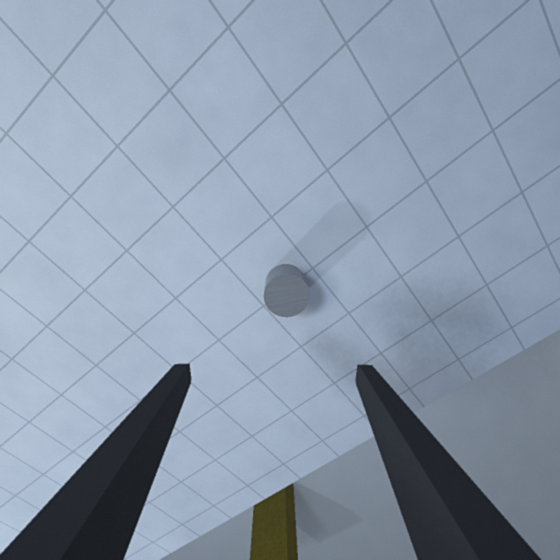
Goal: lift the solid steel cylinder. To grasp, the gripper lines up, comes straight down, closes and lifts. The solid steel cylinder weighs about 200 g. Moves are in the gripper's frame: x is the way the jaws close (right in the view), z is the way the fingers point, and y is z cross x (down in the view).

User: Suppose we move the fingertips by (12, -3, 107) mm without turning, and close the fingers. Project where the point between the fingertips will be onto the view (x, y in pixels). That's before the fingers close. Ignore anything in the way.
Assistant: (290, 279)

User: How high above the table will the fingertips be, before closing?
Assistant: 10 mm

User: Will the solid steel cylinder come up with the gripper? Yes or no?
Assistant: Yes
